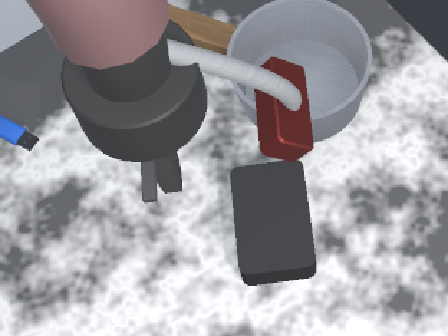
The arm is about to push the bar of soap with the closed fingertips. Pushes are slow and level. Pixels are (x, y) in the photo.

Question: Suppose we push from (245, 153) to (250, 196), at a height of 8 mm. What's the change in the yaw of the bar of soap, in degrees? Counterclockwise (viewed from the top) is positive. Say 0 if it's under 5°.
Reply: 7

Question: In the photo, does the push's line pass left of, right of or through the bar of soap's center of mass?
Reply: Left of it

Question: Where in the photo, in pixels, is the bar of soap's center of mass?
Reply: (273, 221)

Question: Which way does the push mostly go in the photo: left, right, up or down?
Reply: down
